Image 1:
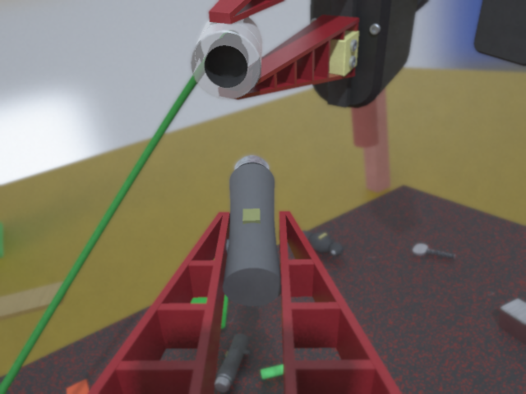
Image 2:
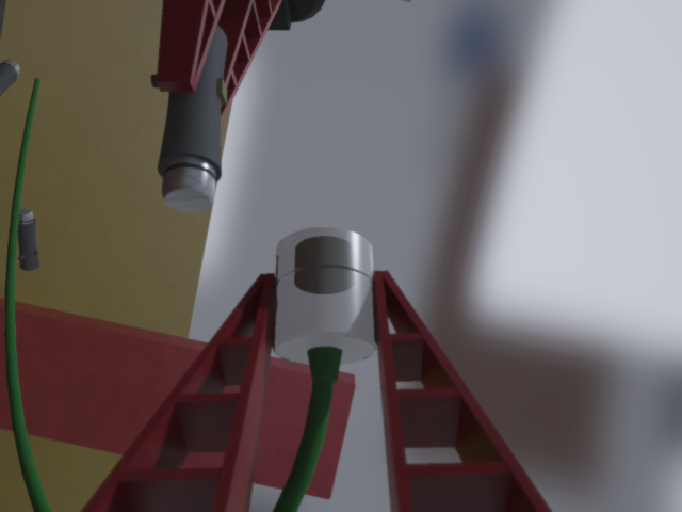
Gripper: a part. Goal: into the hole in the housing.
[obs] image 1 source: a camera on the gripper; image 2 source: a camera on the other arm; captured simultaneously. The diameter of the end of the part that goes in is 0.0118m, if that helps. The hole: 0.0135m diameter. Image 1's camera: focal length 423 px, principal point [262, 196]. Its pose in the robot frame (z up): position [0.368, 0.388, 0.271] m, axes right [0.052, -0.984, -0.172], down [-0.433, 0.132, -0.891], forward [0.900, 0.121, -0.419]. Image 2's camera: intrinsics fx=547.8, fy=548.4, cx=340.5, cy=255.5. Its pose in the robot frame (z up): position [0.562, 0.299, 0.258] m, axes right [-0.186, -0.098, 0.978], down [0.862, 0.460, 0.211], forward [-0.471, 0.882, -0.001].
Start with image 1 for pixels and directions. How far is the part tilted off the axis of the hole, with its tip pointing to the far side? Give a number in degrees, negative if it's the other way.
-2

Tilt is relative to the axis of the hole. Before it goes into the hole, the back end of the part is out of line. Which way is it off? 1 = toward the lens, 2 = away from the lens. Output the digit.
2

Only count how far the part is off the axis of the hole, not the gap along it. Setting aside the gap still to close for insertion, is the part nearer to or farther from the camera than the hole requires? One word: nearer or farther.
farther

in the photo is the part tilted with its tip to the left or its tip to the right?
left

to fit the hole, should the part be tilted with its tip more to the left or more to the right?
right

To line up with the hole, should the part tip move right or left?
Left

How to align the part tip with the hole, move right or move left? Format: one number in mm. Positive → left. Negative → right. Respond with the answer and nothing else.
12.5
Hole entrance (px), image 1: [225, 67]
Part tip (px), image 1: [251, 167]
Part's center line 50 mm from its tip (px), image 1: [252, 287]
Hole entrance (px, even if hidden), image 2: [324, 250]
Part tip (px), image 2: [187, 201]
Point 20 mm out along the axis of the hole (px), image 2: [324, 178]
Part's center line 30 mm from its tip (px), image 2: [195, 98]
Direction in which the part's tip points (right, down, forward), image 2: [0.06, 0.90, -0.43]
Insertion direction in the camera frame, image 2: [0.02, 0.89, -0.46]
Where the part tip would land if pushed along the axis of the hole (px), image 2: [182, 240]
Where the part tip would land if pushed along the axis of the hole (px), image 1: [252, 151]

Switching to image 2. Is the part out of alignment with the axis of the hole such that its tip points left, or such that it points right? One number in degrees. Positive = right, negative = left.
3

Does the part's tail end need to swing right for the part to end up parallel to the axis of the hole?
Yes
